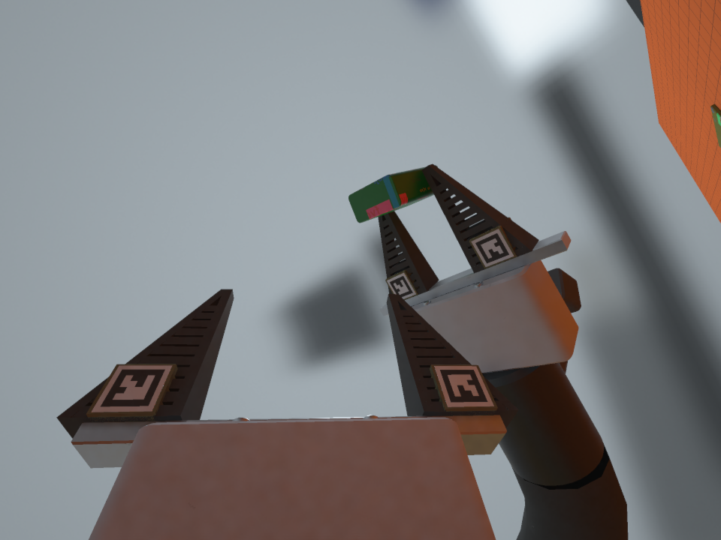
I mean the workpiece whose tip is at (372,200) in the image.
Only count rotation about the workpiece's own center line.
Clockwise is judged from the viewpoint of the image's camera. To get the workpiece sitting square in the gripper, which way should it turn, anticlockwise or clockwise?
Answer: anticlockwise
